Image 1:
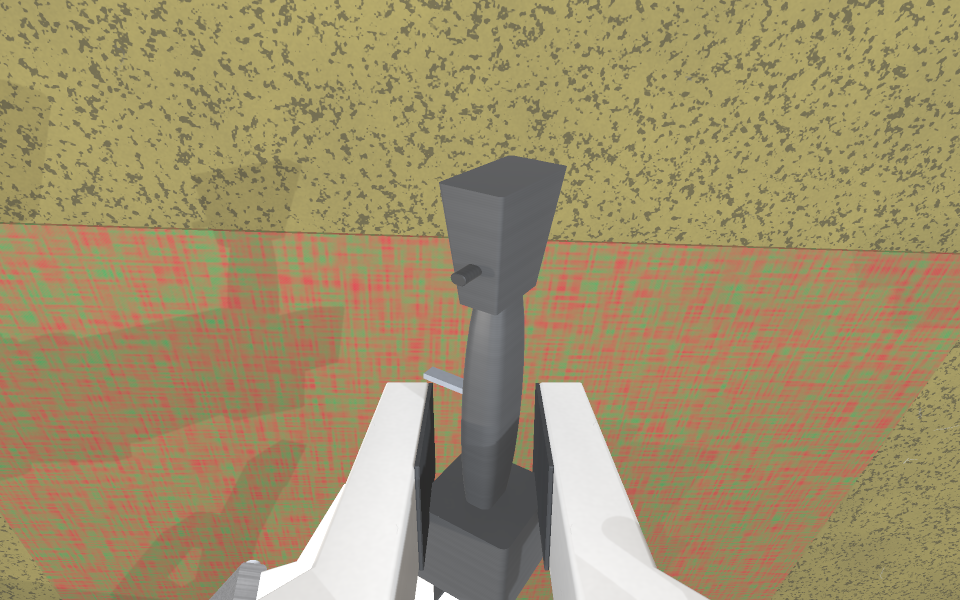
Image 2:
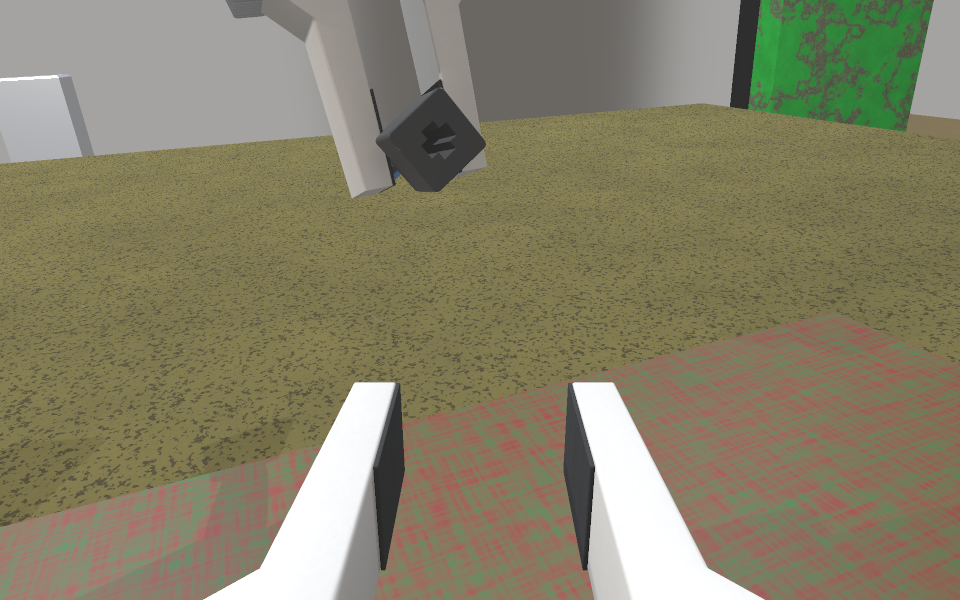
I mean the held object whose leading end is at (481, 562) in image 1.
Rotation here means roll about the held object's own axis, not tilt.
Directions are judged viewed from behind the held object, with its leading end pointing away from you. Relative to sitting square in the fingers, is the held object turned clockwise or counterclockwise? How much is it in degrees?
clockwise, 31°
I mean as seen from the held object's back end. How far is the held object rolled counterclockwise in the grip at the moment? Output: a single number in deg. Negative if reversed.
-31
